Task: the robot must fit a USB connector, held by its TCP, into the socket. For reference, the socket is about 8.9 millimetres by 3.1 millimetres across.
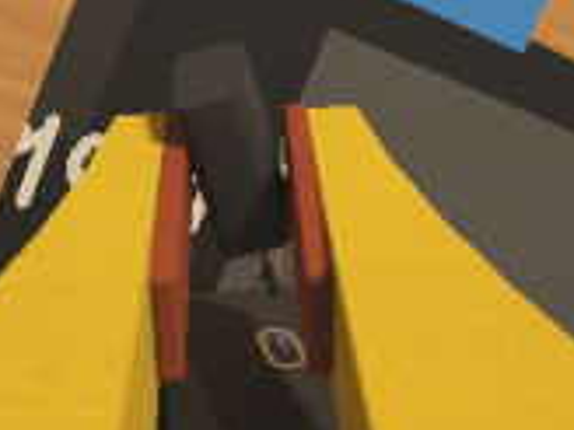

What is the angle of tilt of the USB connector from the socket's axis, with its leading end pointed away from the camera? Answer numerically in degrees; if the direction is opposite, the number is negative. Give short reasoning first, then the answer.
If it were straight, the USB connector would be seen about 68° from end-on
It's seen about 53° from end-on
Its tail end leans 68 - 53 = 15° nearer to the camera, so its leading end points further from the camera
So: +15
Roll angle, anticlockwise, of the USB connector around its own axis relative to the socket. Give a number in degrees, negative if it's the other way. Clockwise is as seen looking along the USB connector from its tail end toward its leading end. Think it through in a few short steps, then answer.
Across its leading end, its midline runs from (260, 275) to (283, 270)
Matched to the socket, that would run from (260, 276) to (282, 268)
So it's rolled about 12° clockwise
So: -12
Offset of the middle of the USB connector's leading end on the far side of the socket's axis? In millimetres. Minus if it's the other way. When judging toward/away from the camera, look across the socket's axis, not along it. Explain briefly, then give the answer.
Leading end at (271, 272), socket at (281, 347)
Gap along the axis ≈ 10.1 mm
Pushed straight in, it lands at (272, 357)
Its miss has a component of 9.7 px nearer to the camera
Scale that way ≈ 3.86 px/mm
Offset = 9.7 / 3.86 = 2.5 mm
So: -2.5
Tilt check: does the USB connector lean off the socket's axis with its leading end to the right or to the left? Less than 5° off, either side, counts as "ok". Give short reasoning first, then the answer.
Leading end at (271, 272)
20 mm back along its center line: (222, 116)
If it were straight, that would be at (269, 90)
The difference has a component of 46.4 px to the left
At about 9.99 px/mm, that's 46.4 / 9.99 = 4.6 mm
Its tail end leans asin(4.6 / 20) = 13° that way, so its leading end points to the right
So: right
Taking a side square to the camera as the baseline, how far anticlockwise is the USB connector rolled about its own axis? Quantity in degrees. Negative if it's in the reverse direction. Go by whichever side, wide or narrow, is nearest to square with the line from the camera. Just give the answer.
-7
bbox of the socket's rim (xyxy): [262, 331, 301, 364]
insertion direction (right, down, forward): [0.02, 0.94, 0.33]
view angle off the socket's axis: 65°
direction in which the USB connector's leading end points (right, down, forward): [0.25, 0.79, 0.56]
